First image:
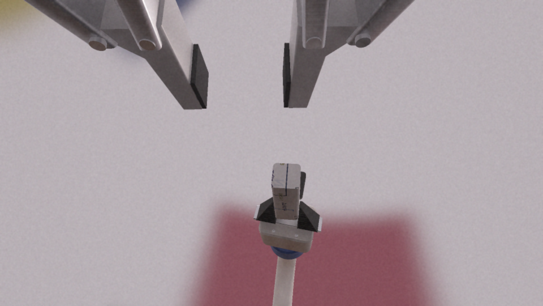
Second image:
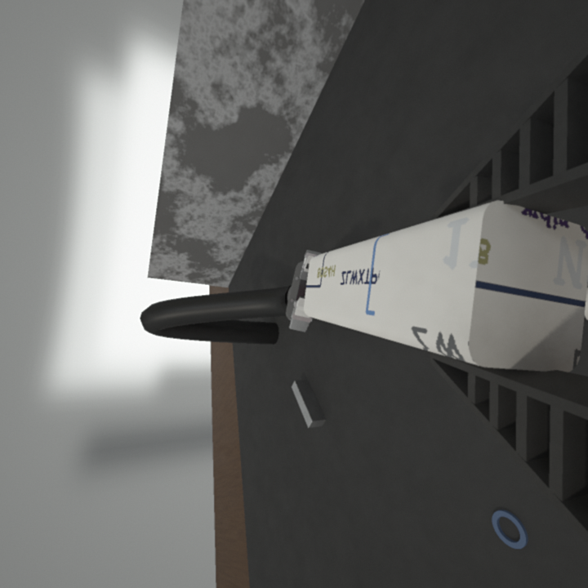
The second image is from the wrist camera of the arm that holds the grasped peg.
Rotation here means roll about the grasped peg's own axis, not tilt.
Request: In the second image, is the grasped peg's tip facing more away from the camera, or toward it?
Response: away
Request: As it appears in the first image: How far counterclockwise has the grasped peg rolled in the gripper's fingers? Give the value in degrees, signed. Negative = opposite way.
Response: 7
